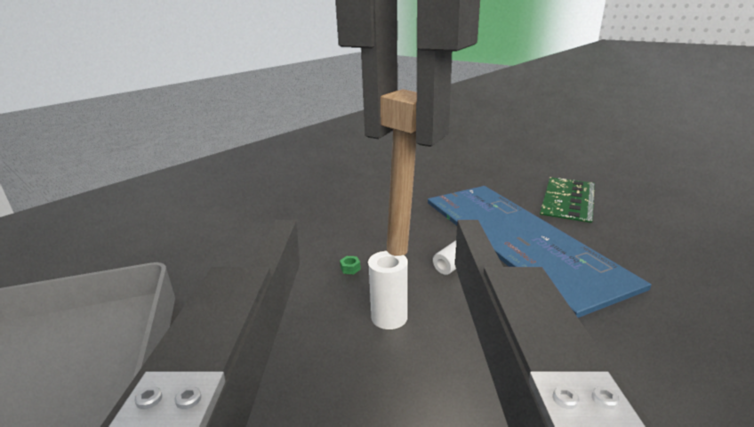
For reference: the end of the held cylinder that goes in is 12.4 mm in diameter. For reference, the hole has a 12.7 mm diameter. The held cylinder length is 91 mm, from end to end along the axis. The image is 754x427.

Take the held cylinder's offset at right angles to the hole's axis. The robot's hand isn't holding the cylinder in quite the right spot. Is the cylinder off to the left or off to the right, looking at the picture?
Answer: It's off to the right.
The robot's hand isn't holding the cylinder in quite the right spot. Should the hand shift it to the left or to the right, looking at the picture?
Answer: It should shift it to the left.
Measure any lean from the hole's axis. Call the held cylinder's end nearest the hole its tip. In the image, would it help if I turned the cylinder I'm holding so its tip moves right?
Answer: Yes
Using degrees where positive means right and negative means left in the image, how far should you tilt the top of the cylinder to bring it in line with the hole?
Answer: -4°
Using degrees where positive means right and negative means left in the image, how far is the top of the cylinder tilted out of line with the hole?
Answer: 4°
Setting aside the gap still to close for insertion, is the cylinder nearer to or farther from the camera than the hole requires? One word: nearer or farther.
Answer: farther
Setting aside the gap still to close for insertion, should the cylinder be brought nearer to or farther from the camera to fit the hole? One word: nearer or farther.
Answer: nearer
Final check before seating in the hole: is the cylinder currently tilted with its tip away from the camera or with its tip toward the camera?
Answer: It is tilted with its tip 2° away from the camera.
